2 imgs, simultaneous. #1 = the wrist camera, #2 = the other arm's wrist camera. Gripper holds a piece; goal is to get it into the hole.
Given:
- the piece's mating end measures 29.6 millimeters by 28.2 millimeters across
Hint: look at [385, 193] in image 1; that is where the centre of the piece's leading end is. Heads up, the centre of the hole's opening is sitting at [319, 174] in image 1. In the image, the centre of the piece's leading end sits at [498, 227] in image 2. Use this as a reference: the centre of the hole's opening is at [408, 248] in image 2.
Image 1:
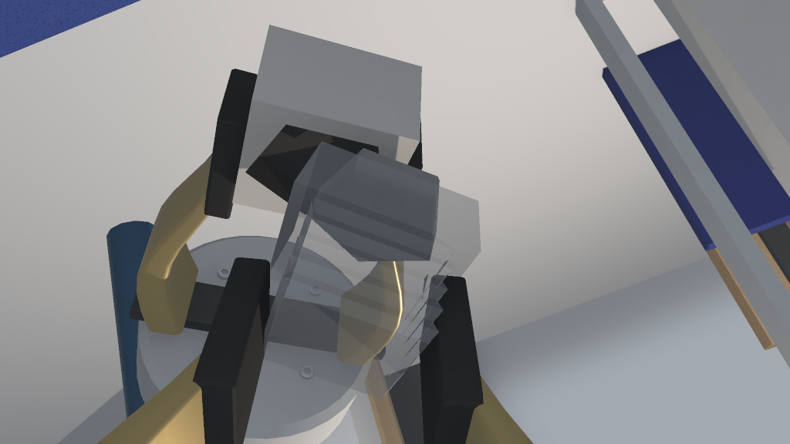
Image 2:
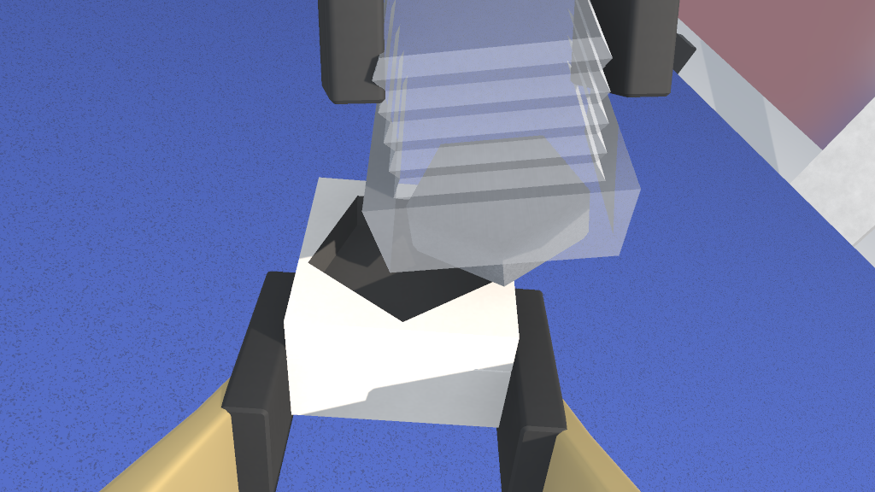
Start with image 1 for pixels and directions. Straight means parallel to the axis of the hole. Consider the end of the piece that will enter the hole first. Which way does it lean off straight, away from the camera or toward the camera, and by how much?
Away from the camera, 1.9°
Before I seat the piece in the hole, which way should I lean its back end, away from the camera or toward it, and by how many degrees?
Away from the camera, by 1.9 degrees.
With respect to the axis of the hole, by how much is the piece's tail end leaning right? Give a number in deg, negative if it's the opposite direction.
-10.5
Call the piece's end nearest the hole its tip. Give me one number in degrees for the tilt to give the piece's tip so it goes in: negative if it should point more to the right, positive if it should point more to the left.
+10.5°
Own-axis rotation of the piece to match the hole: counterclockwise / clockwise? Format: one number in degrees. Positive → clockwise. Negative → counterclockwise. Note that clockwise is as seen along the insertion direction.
0.8
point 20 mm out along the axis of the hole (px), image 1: [309, 246]
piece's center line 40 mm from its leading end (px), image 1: [339, 345]
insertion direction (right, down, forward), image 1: [0.04, -0.82, 0.57]
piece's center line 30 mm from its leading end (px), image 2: [488, 72]
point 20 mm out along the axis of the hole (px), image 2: [415, 152]
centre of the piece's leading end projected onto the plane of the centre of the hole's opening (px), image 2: [495, 243]
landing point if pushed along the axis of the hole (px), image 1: [386, 181]
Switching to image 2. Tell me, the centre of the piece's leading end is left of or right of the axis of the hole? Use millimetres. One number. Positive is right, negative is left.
15.2
